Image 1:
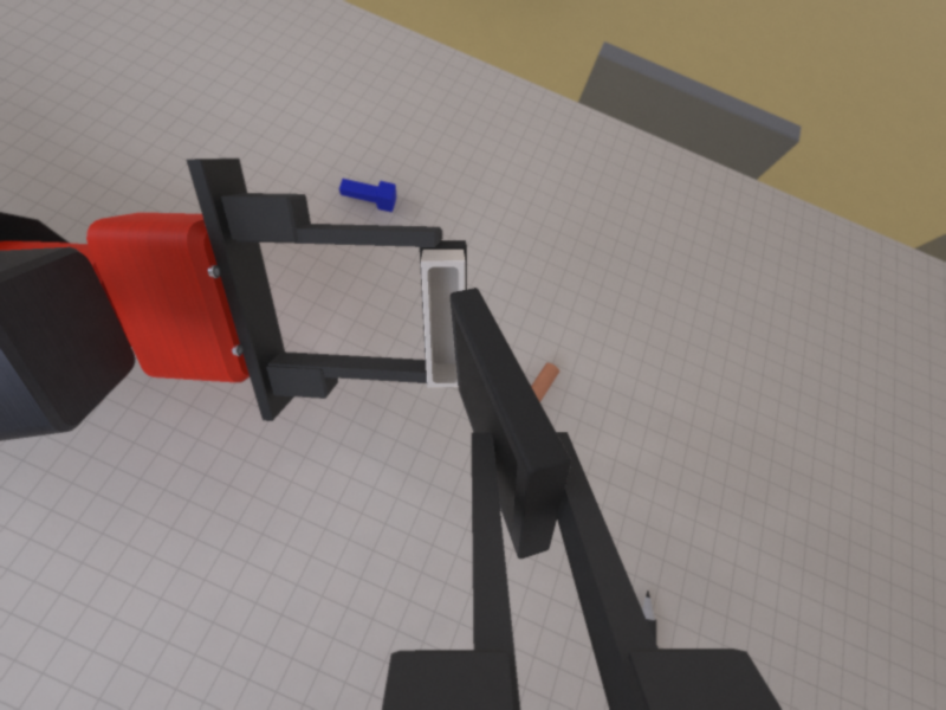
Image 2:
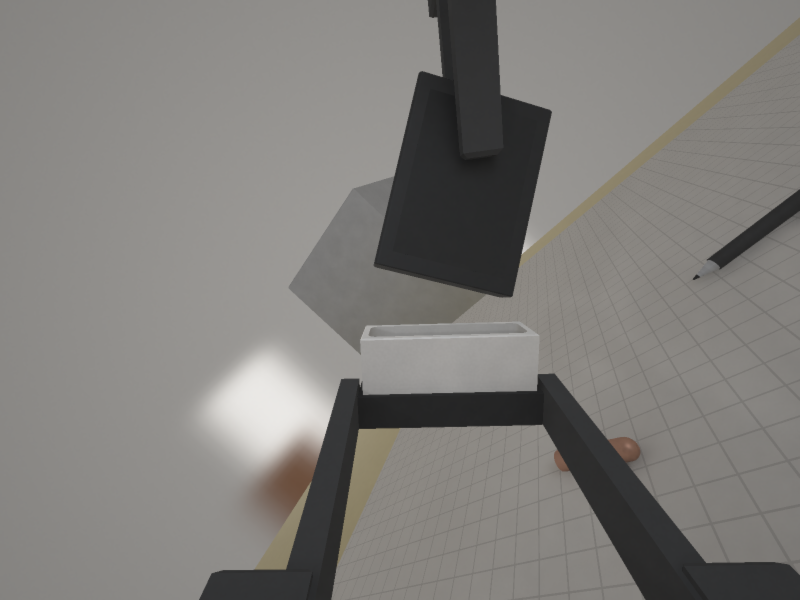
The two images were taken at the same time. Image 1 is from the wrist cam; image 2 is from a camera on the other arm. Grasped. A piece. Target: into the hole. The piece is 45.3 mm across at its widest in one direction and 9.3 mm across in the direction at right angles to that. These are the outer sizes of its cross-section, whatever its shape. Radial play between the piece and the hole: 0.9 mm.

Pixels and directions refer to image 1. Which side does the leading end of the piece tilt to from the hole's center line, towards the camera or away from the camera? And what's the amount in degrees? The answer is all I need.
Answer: towards, 15°

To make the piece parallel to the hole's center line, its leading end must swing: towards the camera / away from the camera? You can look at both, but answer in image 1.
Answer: away

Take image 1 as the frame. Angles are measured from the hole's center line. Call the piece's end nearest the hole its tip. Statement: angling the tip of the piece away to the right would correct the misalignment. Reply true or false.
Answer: true

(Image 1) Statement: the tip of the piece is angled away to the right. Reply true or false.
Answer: false

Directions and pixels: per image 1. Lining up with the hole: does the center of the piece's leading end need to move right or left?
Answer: left

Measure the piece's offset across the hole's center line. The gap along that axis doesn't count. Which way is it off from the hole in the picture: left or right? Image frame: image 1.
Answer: Right

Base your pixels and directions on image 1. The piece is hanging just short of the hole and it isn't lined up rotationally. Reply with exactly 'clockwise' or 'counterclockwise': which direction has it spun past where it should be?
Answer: counterclockwise

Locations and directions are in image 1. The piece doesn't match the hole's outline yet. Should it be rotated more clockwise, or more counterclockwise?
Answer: It should be rotated more clockwise.

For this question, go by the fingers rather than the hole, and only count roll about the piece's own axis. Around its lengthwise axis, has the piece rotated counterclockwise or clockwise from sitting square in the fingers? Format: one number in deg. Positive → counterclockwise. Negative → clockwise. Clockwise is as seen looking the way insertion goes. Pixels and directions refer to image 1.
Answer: 2
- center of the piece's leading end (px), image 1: [467, 344]
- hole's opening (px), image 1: [444, 329]
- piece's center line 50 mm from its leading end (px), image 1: [521, 471]
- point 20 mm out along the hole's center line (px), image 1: [444, 354]
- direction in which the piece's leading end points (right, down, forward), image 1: [-0.27, -0.65, 0.71]
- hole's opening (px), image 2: [445, 329]
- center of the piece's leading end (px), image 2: [441, 281]
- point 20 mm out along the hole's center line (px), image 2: [445, 264]
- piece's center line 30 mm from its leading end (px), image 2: [461, 192]
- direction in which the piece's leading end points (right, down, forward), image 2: [-0.22, 0.97, -0.05]
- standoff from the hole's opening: 14 mm
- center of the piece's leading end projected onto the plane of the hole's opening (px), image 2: [442, 323]
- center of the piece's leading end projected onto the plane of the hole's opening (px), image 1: [465, 328]

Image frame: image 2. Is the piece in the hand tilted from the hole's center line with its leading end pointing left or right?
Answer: left

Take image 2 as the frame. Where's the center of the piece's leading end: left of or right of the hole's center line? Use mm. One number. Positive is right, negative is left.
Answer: -1

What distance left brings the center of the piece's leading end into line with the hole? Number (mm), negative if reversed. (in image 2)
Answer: -1
